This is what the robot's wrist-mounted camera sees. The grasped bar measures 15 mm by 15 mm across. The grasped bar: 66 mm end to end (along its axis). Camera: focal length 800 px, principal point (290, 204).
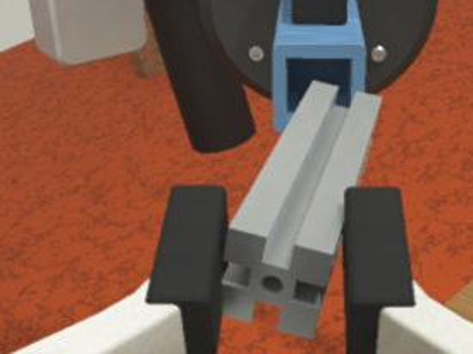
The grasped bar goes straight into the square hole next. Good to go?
Not yet. Swing the grasped bar's back end 10 degrees right, pivoting on its tip. Twist it 10 degrees counterclockwise, as seen from its back end. Shift the grasped bar 4.6 mm left. Then slide it straight in.
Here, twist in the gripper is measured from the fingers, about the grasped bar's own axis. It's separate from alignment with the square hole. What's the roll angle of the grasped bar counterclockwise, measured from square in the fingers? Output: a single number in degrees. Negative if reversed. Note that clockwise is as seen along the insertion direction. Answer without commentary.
-10
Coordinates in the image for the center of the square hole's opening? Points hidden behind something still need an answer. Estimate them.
(318, 89)
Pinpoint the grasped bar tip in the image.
(340, 121)
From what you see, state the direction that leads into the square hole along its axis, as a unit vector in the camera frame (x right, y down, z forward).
[0.03, -0.46, 0.89]
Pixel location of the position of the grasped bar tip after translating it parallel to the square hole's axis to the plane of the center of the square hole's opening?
(338, 90)
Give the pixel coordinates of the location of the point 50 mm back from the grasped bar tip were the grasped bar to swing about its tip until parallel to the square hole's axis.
(349, 236)
